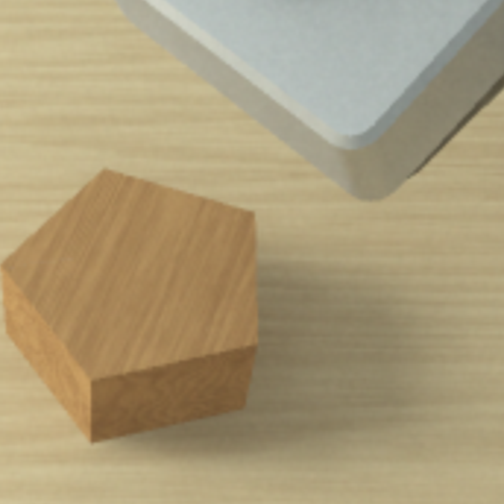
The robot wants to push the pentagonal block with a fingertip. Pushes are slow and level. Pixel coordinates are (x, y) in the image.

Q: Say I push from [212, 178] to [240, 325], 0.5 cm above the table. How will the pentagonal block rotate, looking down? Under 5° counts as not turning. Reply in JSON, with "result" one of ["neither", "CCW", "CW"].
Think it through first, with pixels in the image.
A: In the image, it goes mostly down.
The center of mass is at [139, 306]. Projected to the push's height, it's at [138, 327].
The push's line passes right of the center of mass.
Pushing down, right of the center of mass, turns it clockwise.
Answer: {"result": "CW"}
